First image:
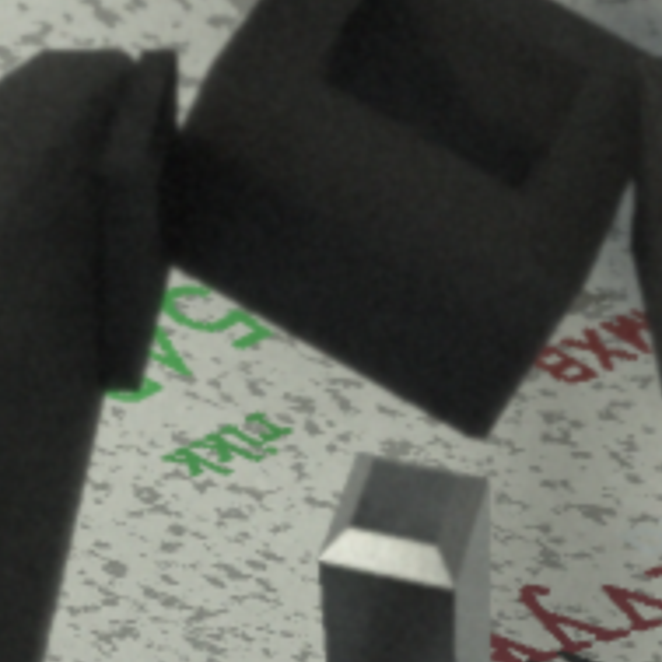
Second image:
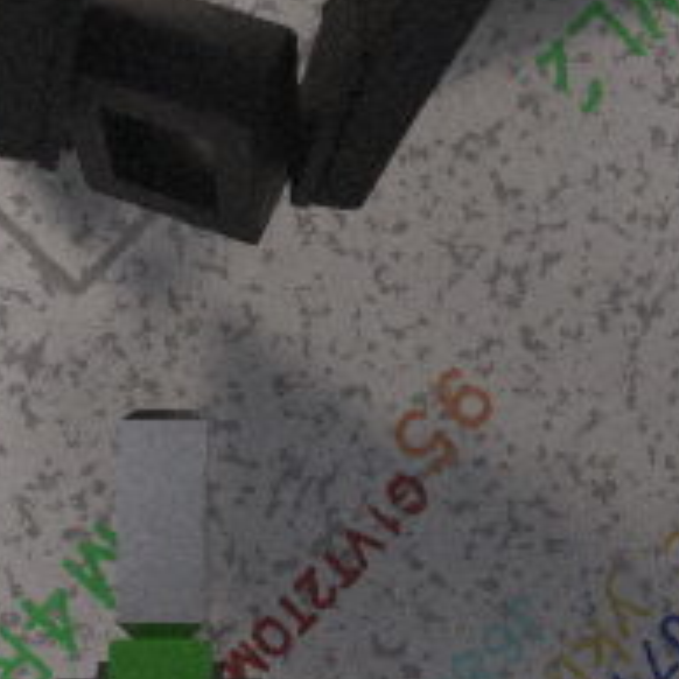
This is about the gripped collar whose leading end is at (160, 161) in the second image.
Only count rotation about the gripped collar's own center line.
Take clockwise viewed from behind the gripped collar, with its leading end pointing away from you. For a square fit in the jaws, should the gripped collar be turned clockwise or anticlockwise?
Anticlockwise
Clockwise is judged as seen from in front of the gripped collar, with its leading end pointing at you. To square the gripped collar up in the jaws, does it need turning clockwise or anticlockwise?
Clockwise
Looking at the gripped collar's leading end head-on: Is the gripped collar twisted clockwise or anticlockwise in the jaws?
Anticlockwise
